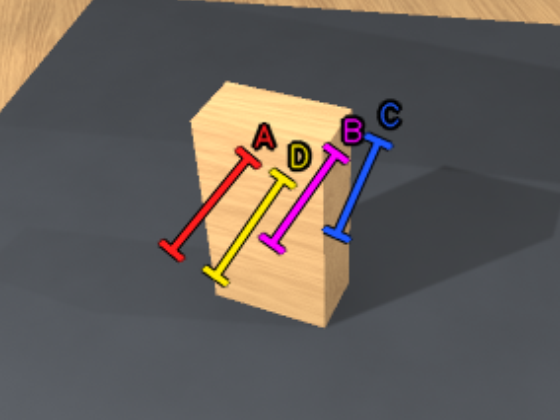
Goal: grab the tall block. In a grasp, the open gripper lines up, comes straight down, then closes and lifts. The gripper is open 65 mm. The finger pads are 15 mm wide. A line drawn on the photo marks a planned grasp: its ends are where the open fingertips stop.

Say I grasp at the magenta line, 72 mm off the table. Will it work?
Yes.
